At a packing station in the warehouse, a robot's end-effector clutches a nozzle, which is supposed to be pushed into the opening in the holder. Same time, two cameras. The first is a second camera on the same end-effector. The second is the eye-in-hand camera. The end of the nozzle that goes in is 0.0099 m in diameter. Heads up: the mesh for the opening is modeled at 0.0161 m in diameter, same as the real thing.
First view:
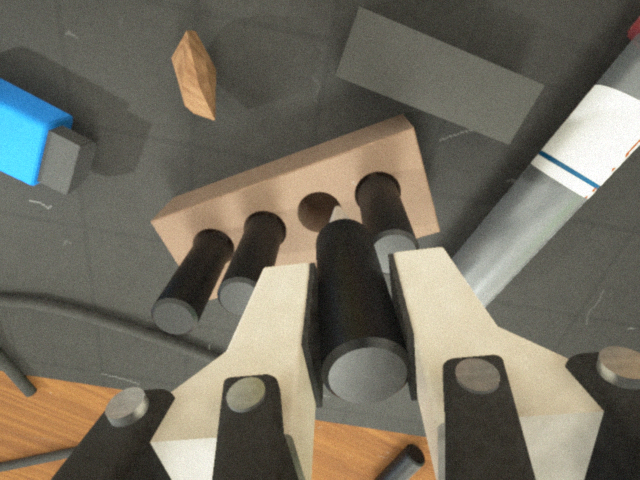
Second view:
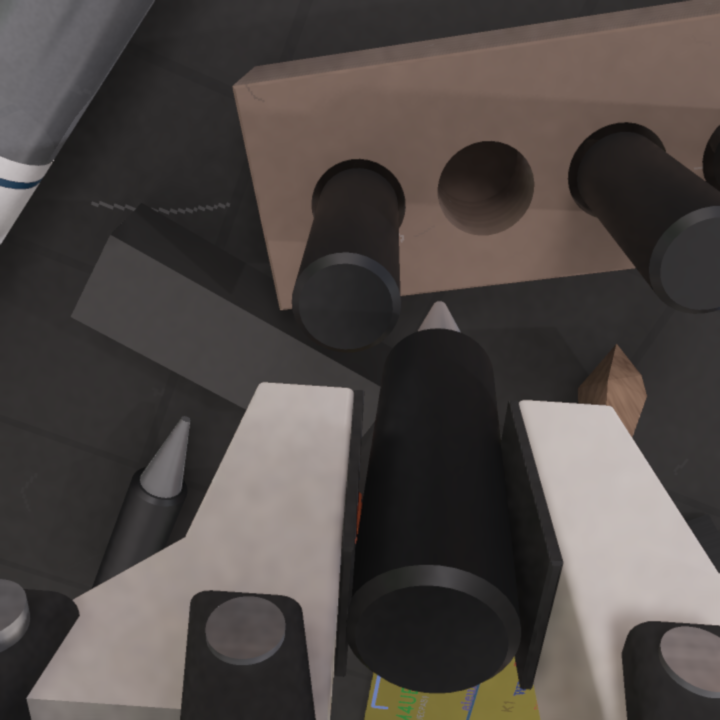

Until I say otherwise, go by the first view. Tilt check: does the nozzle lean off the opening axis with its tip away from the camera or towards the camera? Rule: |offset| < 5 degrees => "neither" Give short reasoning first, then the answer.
If it were straight, the nozzle would be seen about 24° from end-on
It's seen about 24° from end-on
Its rear end leans 24 - 24 = 0°
Final answer: neither
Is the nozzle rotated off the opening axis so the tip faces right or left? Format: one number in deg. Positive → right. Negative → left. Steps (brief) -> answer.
Tip at (337,209)
50 mm back along its center line: (358,326)
If it were straight, that would be at (338,328)
The difference has a component of 19.5 px right
At about 5.84 px/mm, that's 19.5 / 5.84 = 3.3 mm
Its rear end leans asin(3.3 / 50) = 4° that way, so its tip points left
Final answer: -4
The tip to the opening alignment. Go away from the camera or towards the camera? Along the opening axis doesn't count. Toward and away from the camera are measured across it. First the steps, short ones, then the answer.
The first view: tip at (337,209), opening at (319,212)
The second view: tip at (439,307), opening at (485,189)
Let g be the gap along the axis, d the offset away from the first view's camera, and s the offset to the right in the first view
s ≈ 5.7 mm
In the first view it looks -1.5 mm out along the axis: 0.42 g + 0.91 d - 0.04 s = -1.5
In the second view it looks 13.0 mm out along the axis: 0.3 g - 0.74 d - 0.6 s = 13.0
Solving: g = 24.0 mm, d = -12.5 mm
Final answer: away
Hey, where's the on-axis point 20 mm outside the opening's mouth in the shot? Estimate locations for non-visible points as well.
(317,239)
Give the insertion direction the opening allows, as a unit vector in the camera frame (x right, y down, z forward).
[0.04, -0.48, 0.88]
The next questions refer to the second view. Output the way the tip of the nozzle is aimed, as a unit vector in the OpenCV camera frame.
[0.10, -0.47, 0.88]
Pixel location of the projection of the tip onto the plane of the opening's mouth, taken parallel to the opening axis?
(431,249)
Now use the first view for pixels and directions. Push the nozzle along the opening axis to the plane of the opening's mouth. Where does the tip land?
(337,180)
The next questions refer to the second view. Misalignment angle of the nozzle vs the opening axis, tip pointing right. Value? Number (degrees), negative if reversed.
4
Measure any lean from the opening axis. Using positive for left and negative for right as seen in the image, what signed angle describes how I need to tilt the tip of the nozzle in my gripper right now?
4°
